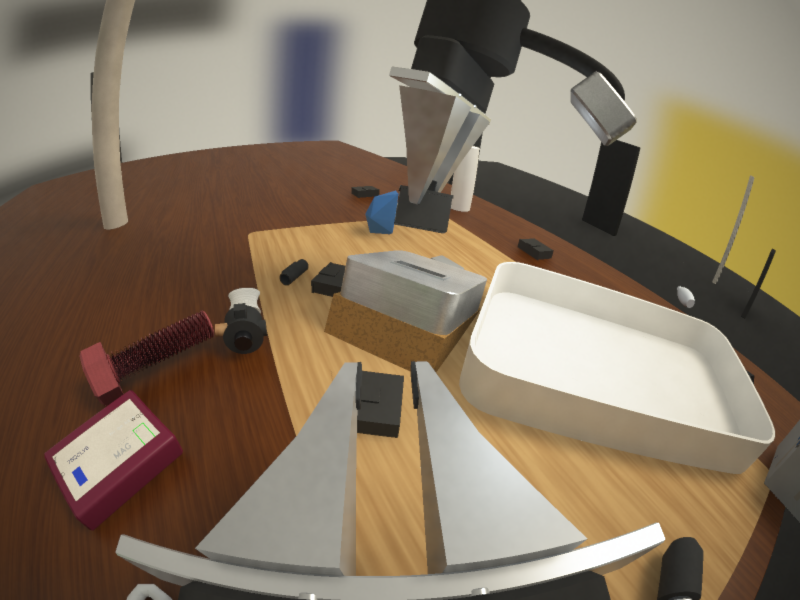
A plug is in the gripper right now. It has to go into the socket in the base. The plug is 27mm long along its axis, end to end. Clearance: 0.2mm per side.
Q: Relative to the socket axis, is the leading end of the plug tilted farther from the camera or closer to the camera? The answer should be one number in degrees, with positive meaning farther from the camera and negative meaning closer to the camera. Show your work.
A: If it were straight, the plug would be seen about 85° from end-on
It's seen about 99° from end-on
Its rear end leans 99 - 85 = 14° farther from the camera, so its leading end points closer to the camera
Final answer: -14

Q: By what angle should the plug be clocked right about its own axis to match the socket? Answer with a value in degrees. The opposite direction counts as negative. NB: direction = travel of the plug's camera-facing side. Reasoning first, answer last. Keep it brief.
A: Across its leading end, its midline runs from [394, 223] to [445, 232]
Matched to the socket, that would run from [396, 225] to [444, 230]
So it's rolled about 29° right
Final answer: -29

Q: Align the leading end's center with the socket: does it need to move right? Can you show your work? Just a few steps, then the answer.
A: Leading end at [420, 228], socket at [420, 268]
Gap along the axis ≈ 26.9 mm
Pushed straight in, it lands at [411, 264]
Its miss has a component of 10.1 px left
Scale that way ≈ 1.42 px/mm
Offset = 10.1 / 1.42 = 7.1 mm
Final answer: Yes

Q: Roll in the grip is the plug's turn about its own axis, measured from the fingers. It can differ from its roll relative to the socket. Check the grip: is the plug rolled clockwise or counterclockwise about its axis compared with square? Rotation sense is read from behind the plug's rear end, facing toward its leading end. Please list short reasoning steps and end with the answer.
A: Across its leading end, its midline runs from [394, 223] to [445, 232]
Square in the fingers, that would run from [397, 226] to [444, 230]
So it's rolled about 31° counterclockwise
Final answer: Counterclockwise

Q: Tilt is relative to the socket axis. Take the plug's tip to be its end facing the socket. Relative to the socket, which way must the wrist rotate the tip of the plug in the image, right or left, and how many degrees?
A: Left, 4 degrees

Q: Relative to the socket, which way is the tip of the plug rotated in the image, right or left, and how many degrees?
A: Right, 4 degrees

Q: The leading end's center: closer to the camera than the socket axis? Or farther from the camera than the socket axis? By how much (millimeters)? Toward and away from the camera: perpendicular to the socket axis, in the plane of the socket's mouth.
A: Unclear from this view: probably between 5.0 mm closer and 10.0 mm farther. A closer look or another angle would help.

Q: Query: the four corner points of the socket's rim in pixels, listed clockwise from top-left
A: [393, 261], [400, 260], [447, 275], [441, 277]

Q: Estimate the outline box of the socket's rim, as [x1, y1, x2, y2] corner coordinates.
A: [393, 260, 447, 277]

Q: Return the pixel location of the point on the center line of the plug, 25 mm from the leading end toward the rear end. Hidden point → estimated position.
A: [425, 194]

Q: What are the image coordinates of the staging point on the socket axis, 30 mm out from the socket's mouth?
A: [430, 227]

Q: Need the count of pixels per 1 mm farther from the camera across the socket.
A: 0.3

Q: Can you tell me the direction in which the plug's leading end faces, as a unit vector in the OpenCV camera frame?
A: [-0.17, 0.99, 0.05]

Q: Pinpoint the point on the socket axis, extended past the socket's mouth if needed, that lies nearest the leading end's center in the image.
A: [429, 231]

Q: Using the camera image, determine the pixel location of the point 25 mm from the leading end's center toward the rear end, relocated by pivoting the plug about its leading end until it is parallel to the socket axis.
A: [428, 193]
